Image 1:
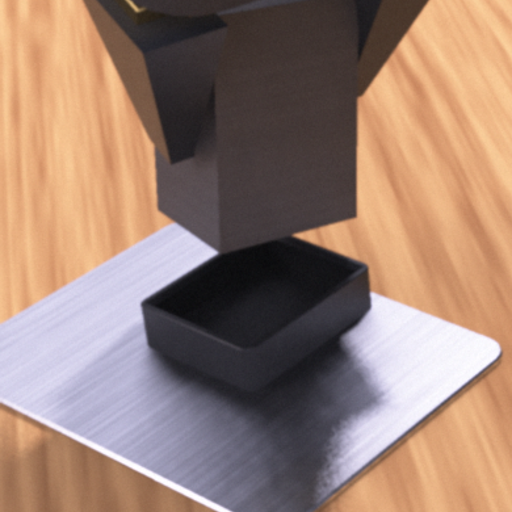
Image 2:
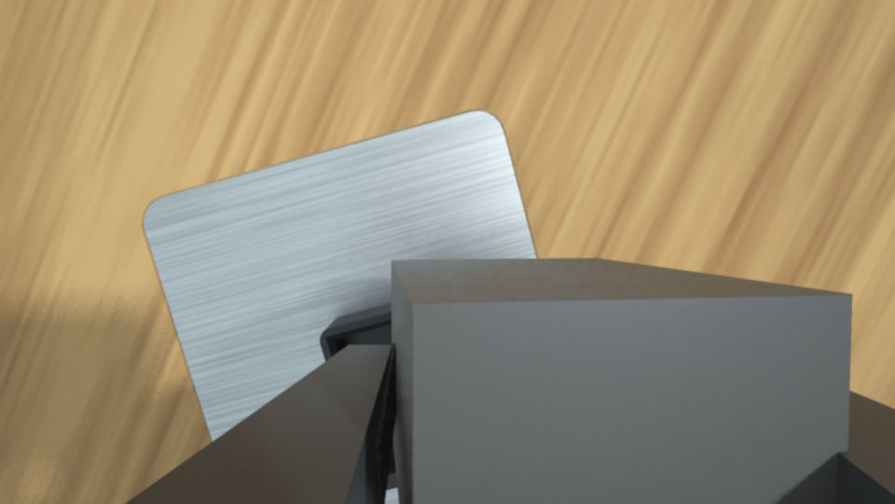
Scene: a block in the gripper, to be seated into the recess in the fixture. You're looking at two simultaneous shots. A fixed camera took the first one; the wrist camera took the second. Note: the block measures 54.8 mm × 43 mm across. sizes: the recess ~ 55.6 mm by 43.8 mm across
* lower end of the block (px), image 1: (257, 214)
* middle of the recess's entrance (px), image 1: (256, 284)
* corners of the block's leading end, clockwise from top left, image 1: (157, 210), (291, 177), (356, 217), (220, 254)
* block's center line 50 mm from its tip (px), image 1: (254, 79)
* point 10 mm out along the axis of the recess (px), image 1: (253, 259)
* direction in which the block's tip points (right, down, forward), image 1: [-0.06, 0.89, 0.44]
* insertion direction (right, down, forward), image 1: [0.01, 0.84, 0.55]
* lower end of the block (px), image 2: (495, 340)
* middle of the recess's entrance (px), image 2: (445, 387)
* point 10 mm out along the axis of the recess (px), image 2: (445, 399)
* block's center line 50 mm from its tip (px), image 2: (555, 396)
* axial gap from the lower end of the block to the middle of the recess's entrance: 15 mm
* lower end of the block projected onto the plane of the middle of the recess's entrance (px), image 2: (491, 327)
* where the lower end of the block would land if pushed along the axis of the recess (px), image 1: (262, 250)
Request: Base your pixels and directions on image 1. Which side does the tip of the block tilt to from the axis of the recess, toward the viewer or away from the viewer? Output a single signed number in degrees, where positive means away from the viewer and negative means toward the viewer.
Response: -5.6
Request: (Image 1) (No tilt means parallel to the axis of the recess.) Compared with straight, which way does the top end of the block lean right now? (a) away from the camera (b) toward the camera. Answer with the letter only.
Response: a
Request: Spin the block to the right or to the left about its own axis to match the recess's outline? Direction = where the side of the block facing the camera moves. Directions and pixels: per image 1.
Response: right
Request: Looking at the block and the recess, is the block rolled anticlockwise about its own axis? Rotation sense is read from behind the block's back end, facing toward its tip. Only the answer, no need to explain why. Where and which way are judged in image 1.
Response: no
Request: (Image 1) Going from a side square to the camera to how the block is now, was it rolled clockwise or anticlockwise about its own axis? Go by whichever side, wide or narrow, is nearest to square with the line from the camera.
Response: anticlockwise
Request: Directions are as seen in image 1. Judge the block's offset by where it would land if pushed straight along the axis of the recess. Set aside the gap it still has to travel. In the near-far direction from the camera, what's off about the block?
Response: It's too far from the camera.
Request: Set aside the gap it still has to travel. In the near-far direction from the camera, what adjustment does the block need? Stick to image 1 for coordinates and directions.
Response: Move it nearer the camera.
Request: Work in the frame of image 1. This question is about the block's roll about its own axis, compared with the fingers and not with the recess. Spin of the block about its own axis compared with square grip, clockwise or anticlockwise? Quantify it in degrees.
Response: anticlockwise, 0.2°
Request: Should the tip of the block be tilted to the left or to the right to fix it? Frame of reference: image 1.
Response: The tip should be tilted to the right.
